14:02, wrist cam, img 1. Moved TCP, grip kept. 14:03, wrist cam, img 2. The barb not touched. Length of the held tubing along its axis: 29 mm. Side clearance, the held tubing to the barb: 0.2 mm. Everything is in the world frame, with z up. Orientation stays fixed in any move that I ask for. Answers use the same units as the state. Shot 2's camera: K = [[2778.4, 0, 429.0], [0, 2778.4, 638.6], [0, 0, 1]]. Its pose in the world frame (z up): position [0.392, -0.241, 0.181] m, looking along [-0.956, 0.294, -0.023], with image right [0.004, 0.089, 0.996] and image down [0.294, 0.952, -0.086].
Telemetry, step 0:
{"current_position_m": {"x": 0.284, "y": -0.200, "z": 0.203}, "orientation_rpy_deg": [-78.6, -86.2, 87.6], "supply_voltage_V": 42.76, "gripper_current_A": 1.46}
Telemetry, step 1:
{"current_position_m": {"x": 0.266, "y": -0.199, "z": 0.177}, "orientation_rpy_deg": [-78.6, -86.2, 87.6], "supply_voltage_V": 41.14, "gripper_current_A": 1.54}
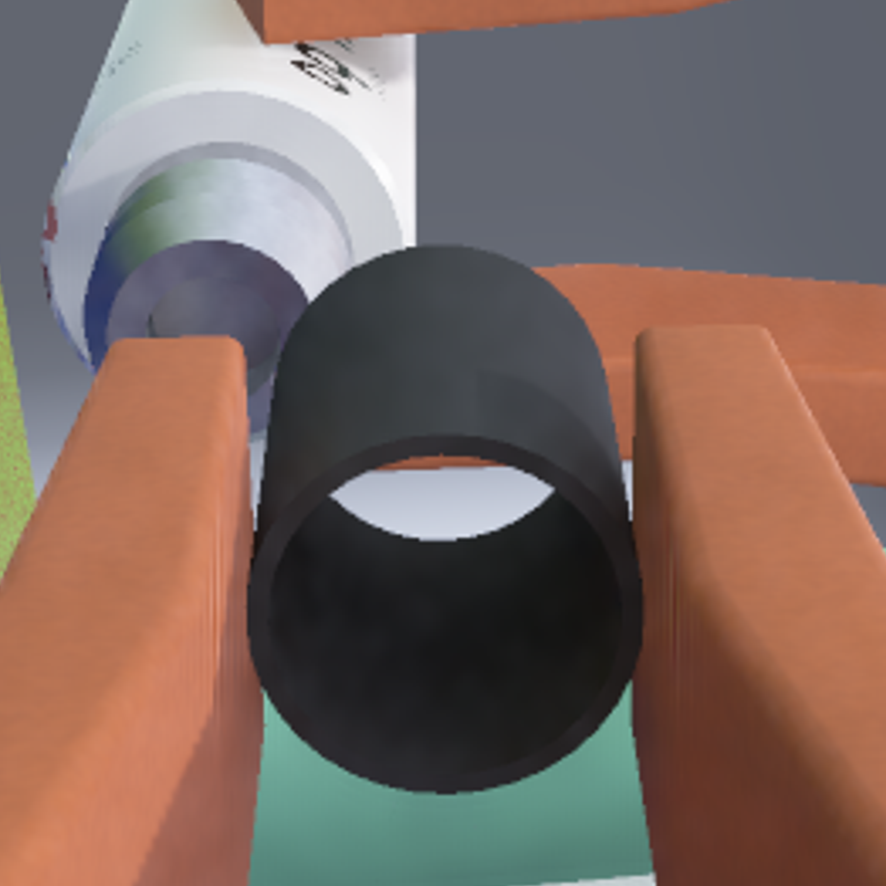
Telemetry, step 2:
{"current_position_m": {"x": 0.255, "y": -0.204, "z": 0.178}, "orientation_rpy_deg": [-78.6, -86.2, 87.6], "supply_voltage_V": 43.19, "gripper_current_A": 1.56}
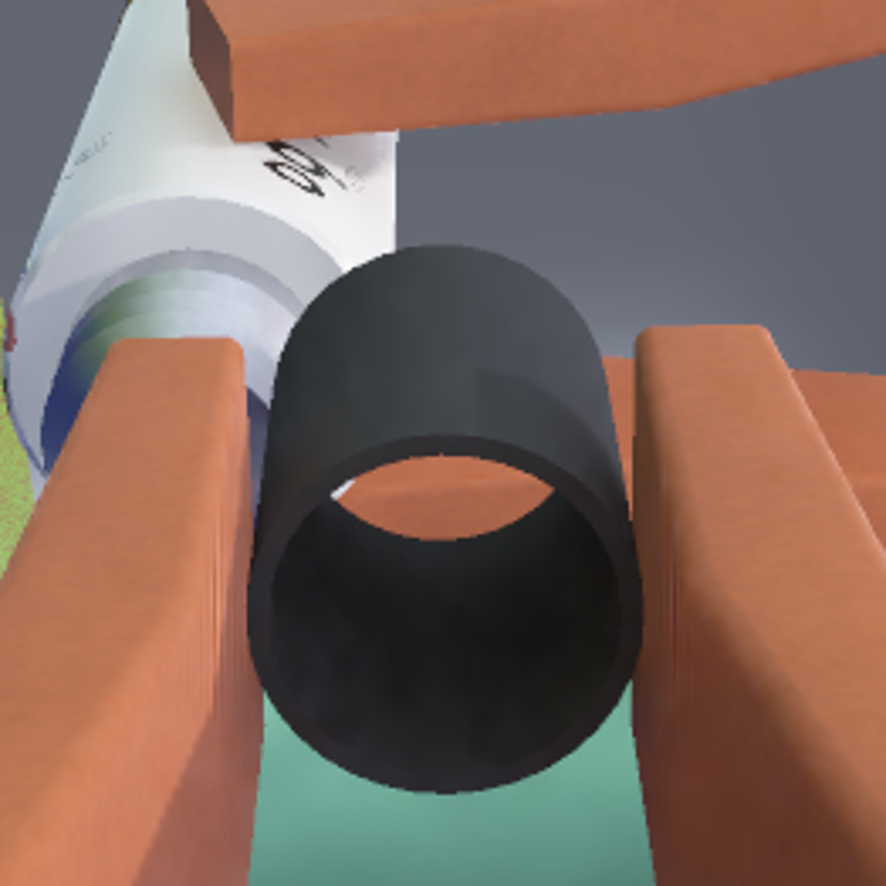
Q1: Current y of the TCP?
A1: -0.204
